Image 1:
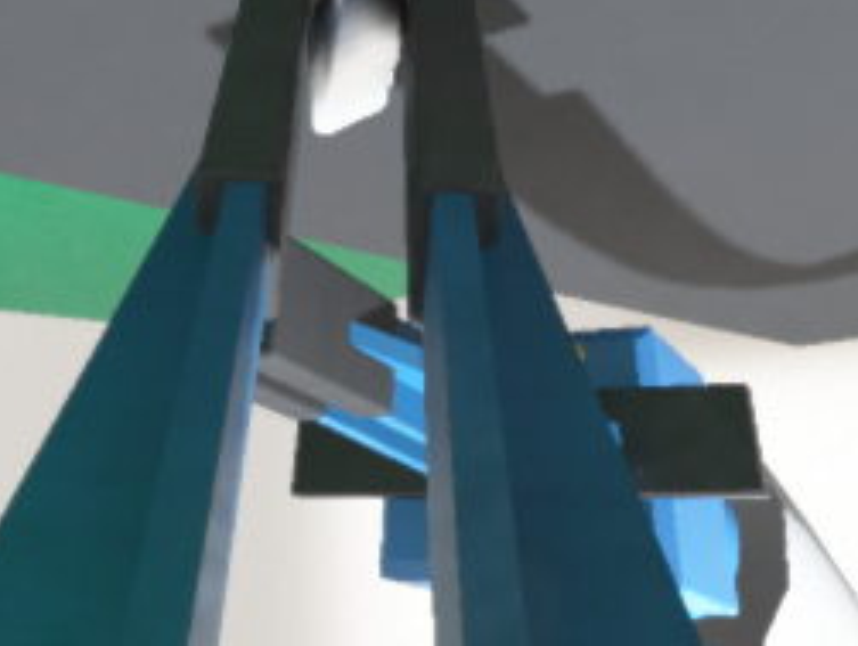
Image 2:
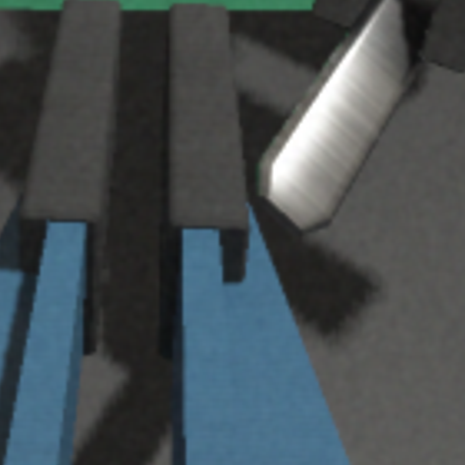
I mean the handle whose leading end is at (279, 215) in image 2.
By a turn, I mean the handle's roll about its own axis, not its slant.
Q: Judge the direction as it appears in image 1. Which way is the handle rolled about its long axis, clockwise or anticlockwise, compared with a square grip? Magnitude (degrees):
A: Anticlockwise, 29°
